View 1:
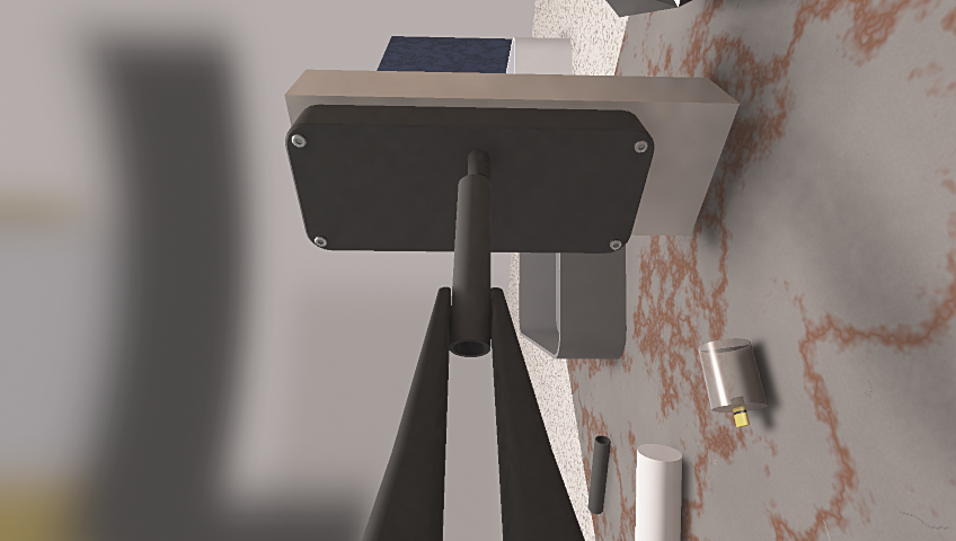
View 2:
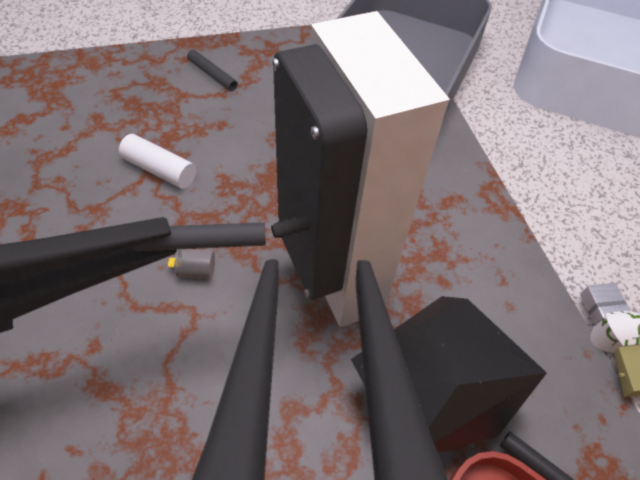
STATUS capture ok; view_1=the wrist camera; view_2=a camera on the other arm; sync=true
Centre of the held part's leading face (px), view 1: [474, 185]
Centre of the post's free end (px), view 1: [479, 182]
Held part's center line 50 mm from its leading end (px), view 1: [470, 335]
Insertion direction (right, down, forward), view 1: [-0.01, -0.62, 0.78]
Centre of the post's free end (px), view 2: [273, 231]
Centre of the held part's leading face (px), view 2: [265, 233]
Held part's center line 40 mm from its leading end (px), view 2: [168, 238]
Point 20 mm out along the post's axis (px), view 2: [228, 245]
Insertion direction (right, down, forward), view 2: [0.92, -0.29, 0.26]
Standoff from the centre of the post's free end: 0.4 cm
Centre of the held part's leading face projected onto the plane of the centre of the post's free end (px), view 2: [273, 231]
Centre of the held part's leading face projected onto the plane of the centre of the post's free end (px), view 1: [474, 179]
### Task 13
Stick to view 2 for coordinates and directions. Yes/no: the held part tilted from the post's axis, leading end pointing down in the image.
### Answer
Yes
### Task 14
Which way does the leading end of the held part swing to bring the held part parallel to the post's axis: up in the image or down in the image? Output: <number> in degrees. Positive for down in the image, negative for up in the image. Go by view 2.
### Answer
-14
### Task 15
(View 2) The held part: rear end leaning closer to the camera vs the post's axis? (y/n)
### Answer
No
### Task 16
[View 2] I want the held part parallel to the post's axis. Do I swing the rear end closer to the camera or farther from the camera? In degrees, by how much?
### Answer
Closer, 8°
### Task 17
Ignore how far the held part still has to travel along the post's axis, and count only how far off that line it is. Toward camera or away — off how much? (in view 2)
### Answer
2 mm toward the camera.
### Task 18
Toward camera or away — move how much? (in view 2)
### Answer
2 mm away from the camera.
